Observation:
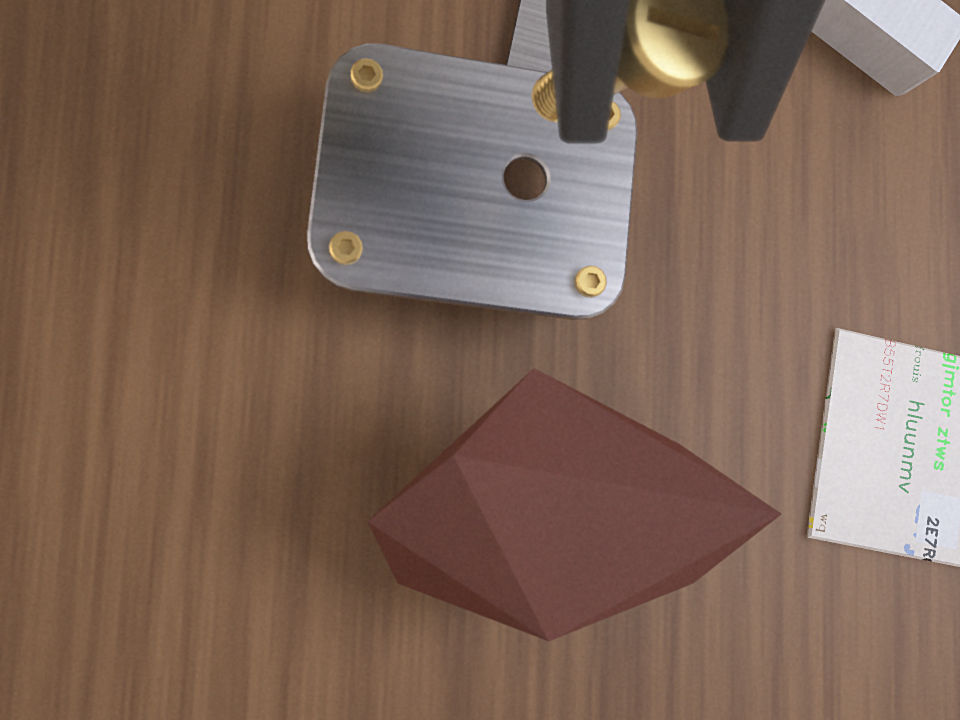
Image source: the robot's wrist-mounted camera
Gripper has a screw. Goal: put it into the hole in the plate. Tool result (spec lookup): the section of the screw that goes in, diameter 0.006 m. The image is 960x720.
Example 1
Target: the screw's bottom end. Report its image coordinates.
(552, 98)
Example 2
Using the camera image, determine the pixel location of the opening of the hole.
(526, 177)
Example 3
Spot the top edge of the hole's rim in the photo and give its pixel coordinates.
(525, 155)
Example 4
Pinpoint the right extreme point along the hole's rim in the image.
(547, 178)
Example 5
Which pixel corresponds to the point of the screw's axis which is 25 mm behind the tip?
(659, 37)
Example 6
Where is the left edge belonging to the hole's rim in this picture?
(504, 176)
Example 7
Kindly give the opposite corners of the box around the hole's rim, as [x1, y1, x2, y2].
[504, 155, 547, 199]
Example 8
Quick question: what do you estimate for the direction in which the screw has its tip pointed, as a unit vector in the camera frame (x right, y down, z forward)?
[-0.35, -0.01, 0.94]
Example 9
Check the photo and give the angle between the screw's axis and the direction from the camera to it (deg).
28 degrees
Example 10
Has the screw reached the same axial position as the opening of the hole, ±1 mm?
No
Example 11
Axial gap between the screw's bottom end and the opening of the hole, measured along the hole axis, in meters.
0.0224 m
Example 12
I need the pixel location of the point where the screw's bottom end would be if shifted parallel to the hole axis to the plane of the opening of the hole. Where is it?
(514, 156)
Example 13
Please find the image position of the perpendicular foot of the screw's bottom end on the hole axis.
(565, 123)
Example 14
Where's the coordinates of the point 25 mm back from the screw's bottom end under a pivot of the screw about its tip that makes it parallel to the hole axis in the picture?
(615, 1)
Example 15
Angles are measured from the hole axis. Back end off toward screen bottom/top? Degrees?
Toward screen bottom, 7°
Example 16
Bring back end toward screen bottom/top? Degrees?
Toward screen top, 7°
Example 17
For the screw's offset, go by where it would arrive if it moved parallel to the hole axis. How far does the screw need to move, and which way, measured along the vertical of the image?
3.1 mm toward the bottom
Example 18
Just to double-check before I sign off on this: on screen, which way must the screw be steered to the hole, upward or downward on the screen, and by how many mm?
Downward, 3.1 mm
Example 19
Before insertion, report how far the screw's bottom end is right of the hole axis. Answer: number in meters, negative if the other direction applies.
-0.0017
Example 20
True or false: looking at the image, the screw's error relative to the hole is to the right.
False
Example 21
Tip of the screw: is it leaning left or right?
Left.
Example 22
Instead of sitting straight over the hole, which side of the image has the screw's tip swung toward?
Left
